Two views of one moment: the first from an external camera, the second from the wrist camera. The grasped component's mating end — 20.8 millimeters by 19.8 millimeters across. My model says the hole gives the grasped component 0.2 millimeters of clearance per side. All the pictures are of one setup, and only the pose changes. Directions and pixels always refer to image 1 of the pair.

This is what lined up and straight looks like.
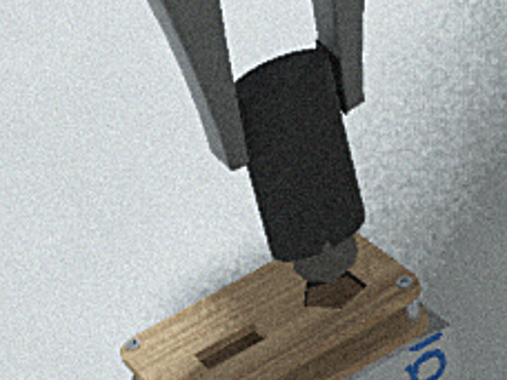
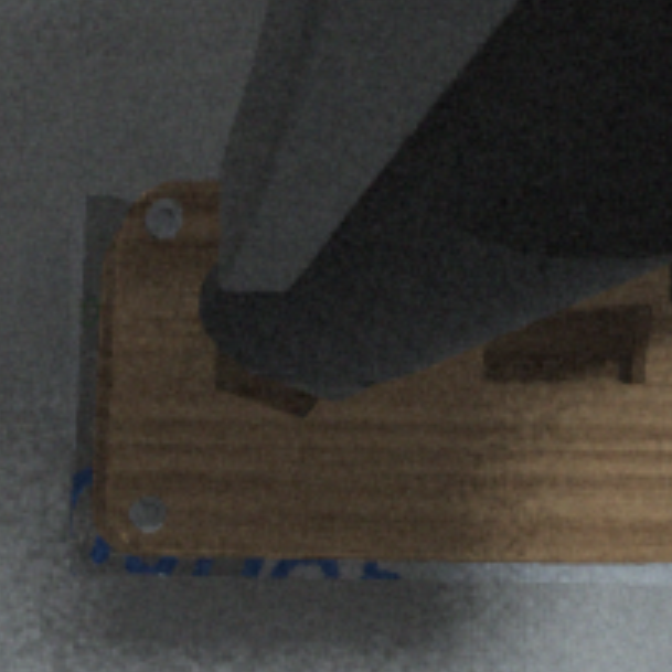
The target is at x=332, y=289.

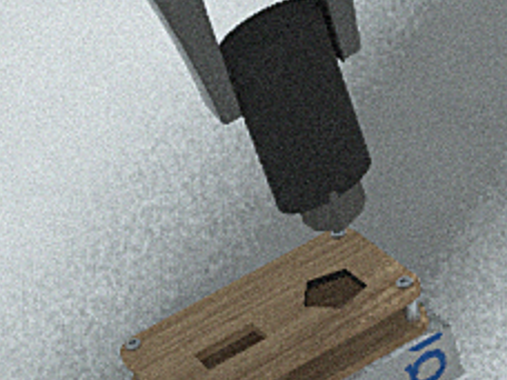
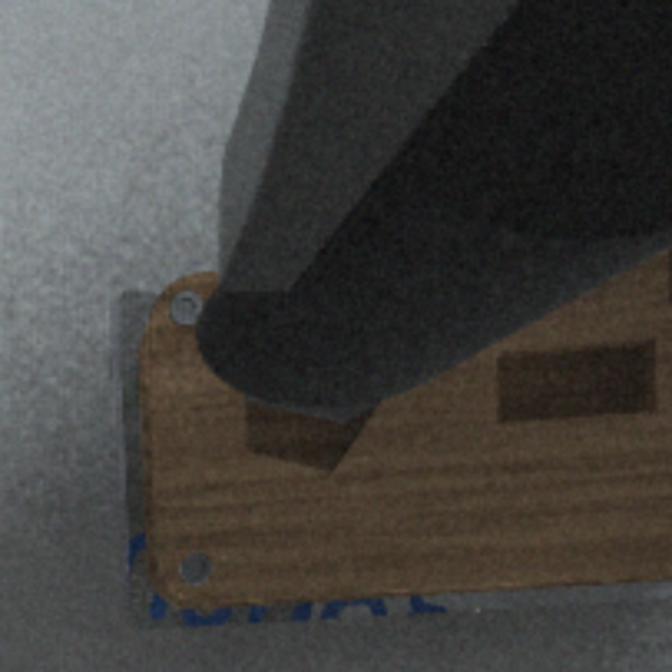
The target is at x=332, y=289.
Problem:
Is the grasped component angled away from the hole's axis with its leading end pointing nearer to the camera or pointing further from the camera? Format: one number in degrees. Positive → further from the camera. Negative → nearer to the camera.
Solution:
2
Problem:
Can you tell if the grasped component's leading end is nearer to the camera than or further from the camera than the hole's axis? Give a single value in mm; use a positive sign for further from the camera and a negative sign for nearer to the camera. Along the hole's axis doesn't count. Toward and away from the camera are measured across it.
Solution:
1.4
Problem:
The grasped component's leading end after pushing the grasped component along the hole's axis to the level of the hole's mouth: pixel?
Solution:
x=352, y=281

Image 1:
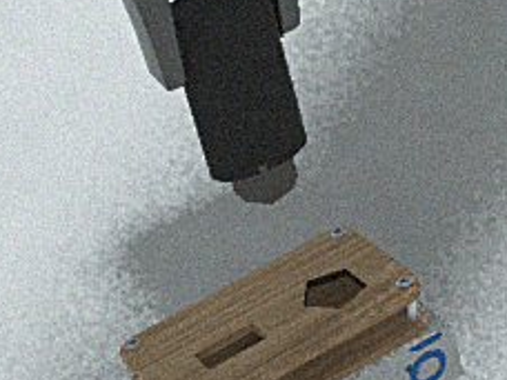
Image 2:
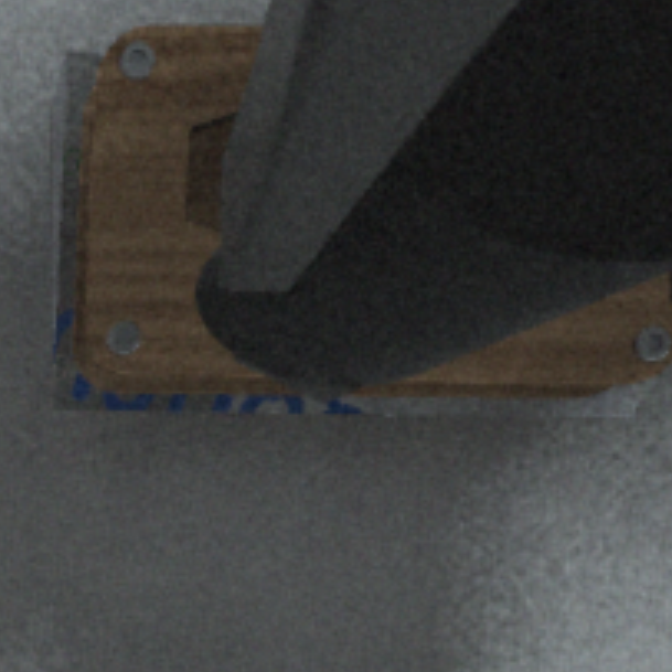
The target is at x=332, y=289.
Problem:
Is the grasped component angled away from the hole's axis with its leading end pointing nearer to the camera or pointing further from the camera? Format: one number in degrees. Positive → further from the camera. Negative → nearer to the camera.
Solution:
0
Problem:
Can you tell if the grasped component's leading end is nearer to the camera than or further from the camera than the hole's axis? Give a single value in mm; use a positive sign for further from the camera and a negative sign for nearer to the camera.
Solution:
24.5
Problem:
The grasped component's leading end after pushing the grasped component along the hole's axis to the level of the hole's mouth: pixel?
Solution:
x=286, y=256
